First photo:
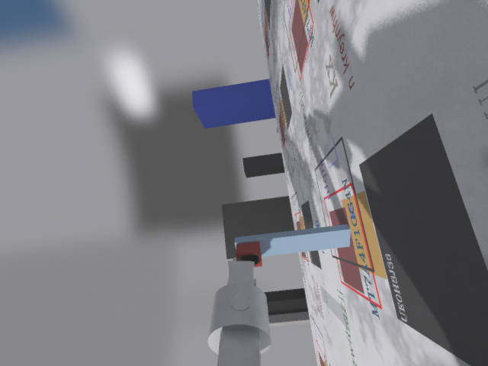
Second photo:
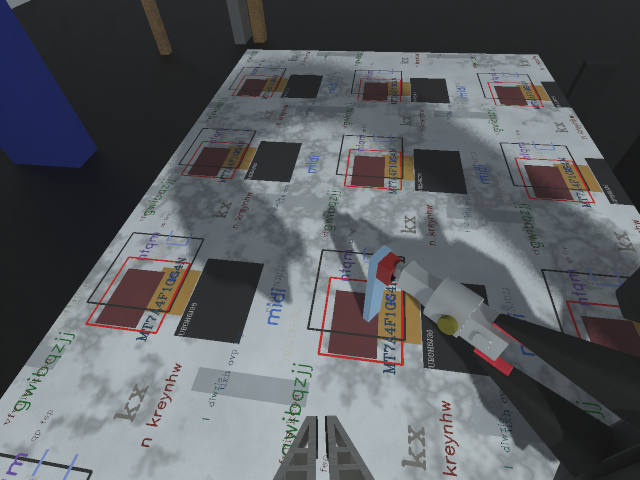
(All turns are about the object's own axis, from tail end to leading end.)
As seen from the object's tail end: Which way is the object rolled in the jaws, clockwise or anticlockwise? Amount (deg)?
2° clockwise

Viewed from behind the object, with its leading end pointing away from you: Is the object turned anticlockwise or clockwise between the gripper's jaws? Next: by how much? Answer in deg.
2° clockwise
